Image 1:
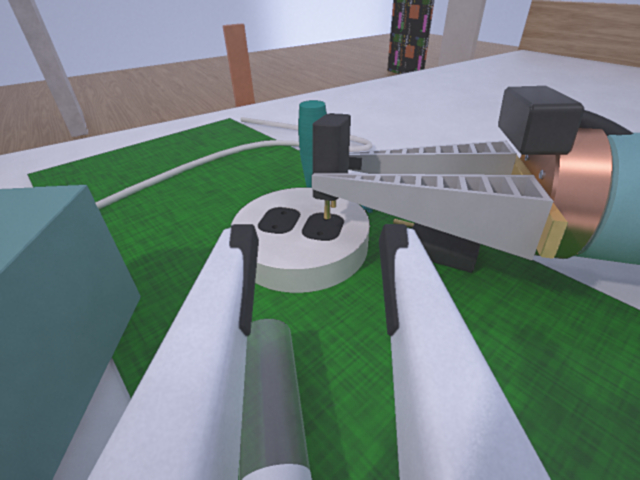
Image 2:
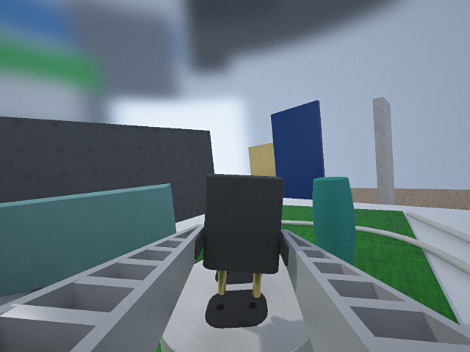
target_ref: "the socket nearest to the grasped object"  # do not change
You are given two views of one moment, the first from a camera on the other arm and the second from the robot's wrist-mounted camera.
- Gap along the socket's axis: 10.8 mm
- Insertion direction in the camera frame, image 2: [0.10, 0.99, 0.06]
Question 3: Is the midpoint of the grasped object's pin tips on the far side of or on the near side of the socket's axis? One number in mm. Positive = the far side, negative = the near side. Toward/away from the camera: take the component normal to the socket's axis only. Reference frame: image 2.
-5.1
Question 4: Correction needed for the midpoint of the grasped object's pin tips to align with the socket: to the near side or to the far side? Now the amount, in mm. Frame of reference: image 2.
5.1 mm to the far side
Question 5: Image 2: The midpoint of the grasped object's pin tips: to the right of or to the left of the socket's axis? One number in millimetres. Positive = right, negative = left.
2.0
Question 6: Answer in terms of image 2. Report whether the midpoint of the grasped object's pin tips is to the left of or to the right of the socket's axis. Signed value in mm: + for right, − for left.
2.0
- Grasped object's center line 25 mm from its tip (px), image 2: (241, 250)
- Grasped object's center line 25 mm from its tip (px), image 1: (331, 179)
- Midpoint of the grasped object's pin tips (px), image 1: (330, 212)
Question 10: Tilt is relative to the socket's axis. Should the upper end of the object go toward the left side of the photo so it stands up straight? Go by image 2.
Yes
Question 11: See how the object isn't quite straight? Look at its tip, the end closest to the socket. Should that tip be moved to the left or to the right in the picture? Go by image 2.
Right
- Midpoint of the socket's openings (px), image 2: (236, 306)
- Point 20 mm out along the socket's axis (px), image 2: (233, 273)
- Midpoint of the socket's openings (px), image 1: (323, 225)
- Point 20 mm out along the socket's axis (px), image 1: (322, 202)
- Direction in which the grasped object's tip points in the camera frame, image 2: [-0.05, 1.00, 0.06]
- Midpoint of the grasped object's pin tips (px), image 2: (238, 294)
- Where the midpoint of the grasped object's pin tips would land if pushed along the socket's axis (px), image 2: (240, 312)
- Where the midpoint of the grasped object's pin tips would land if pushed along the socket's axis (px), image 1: (330, 224)
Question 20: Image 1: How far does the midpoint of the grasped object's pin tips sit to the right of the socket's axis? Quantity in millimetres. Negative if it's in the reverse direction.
5.4
